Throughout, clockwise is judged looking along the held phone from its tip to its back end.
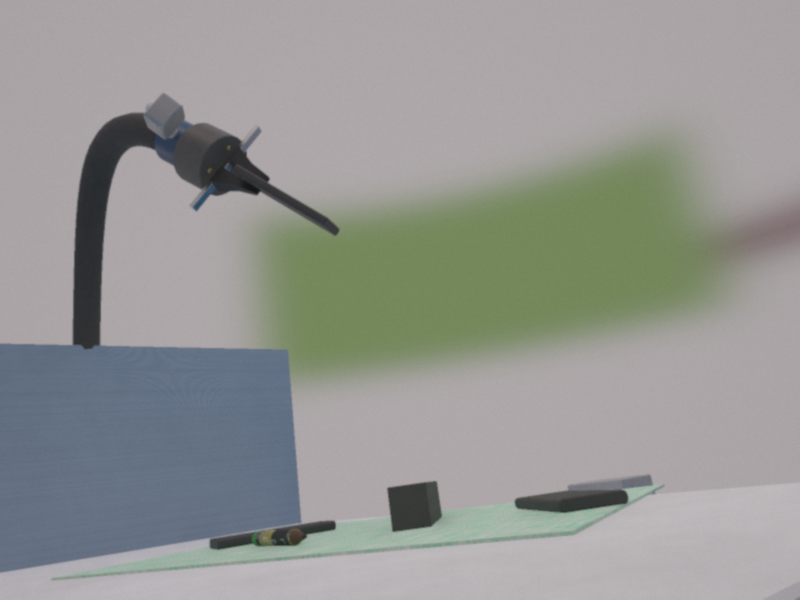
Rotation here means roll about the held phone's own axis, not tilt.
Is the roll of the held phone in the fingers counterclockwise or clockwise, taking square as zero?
counterclockwise
